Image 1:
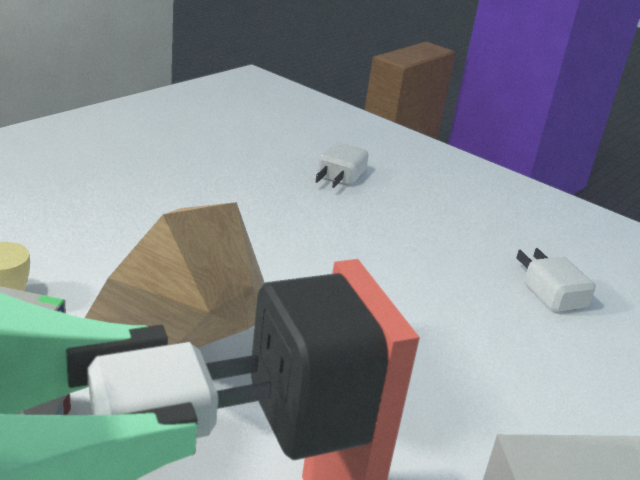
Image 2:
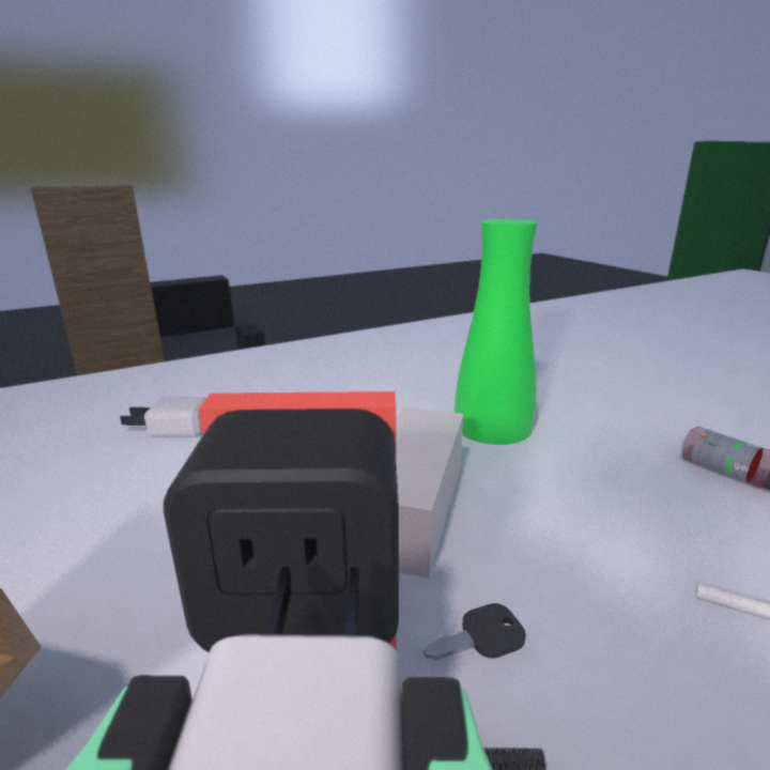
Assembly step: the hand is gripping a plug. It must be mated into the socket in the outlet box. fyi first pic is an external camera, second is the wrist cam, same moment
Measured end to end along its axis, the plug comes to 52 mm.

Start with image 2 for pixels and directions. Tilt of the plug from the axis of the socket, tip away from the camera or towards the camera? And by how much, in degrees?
Towards, 0.8°
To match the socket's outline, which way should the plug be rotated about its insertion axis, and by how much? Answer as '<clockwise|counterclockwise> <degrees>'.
counterclockwise 1.7
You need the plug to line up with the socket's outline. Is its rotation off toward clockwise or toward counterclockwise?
It's off toward clockwise.
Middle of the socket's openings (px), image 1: (274, 354)
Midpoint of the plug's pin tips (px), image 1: (263, 376)
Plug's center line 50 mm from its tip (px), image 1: (102, 405)
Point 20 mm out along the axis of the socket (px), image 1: (216, 364)
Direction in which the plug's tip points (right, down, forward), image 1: [0.92, -0.11, 0.37]
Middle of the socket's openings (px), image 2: (279, 553)
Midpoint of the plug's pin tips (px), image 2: (320, 578)
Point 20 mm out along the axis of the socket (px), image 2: (257, 636)
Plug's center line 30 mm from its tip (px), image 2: (297, 741)
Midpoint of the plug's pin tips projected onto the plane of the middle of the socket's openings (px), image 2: (324, 553)
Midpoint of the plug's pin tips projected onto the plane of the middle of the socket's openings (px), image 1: (284, 372)
